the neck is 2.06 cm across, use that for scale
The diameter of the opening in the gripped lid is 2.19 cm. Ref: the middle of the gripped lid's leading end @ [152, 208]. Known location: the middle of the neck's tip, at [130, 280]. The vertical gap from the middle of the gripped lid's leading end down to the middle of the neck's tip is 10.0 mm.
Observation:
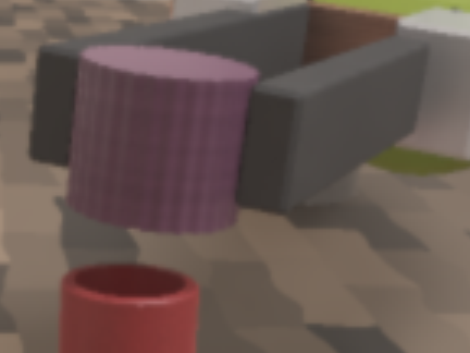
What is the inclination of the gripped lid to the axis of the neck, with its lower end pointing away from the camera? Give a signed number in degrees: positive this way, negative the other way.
+2

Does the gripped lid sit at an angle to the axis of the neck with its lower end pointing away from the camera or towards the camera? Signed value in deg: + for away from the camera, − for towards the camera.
+2

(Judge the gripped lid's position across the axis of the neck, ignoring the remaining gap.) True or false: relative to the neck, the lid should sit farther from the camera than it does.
False

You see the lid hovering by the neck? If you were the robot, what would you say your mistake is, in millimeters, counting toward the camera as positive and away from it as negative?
-4.8 mm

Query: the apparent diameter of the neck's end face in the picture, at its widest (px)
133 px

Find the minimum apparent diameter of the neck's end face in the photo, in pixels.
38 px

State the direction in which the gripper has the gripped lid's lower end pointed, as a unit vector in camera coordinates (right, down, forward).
[-0.11, 0.94, 0.31]

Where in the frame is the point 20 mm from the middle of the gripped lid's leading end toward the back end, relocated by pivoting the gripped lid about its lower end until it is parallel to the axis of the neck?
[159, 74]

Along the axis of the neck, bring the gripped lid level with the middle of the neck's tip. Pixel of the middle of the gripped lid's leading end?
[148, 272]
